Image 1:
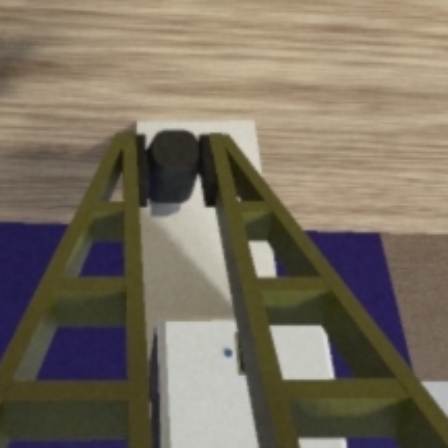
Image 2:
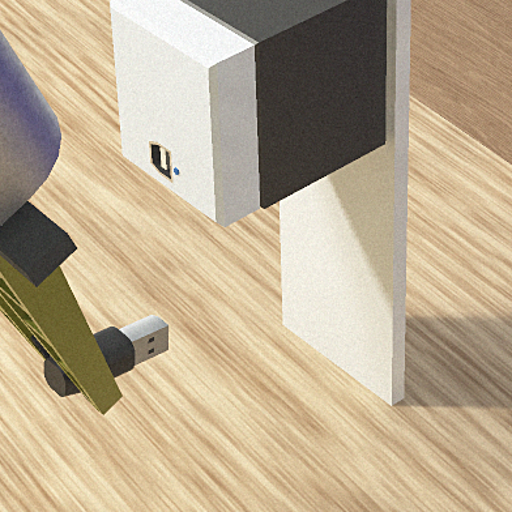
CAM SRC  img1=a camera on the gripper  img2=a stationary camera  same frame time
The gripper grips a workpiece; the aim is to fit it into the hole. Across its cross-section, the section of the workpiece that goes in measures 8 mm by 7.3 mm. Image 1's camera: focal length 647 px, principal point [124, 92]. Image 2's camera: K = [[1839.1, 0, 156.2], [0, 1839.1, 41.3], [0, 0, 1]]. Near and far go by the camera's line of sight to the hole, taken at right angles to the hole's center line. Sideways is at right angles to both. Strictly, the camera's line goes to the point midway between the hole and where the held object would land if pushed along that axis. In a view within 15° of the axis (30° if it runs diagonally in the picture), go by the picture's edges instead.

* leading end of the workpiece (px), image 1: [164, 201]
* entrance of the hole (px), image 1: [255, 353]
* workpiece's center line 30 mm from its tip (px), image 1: [174, 153]
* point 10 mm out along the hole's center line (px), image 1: [262, 343]
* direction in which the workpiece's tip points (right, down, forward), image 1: [-0.02, 0.49, 0.87]
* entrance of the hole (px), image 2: [160, 159]
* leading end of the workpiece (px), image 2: [160, 330]
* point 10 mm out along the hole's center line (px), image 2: [130, 175]
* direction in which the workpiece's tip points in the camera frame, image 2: [0.80, -0.28, 0.53]
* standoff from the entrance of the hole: 19.9 mm
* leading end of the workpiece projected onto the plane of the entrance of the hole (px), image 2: [220, 296]
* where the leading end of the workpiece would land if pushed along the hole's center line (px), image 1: [160, 231]
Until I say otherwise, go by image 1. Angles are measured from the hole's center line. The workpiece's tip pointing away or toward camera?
away
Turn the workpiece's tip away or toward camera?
toward
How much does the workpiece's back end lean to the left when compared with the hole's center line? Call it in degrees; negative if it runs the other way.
-3
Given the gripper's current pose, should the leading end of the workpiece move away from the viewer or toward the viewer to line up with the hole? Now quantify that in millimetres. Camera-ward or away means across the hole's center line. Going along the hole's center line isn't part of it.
toward, 21.1 mm
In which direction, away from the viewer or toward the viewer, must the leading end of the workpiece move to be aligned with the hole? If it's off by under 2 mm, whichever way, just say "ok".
toward
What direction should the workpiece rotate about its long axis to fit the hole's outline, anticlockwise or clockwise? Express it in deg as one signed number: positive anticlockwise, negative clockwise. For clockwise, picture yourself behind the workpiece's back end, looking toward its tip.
0
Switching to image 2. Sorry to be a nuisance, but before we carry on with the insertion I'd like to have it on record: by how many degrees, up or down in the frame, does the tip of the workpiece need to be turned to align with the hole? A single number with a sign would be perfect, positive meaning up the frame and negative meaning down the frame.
+4°
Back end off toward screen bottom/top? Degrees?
Toward screen top, 4°
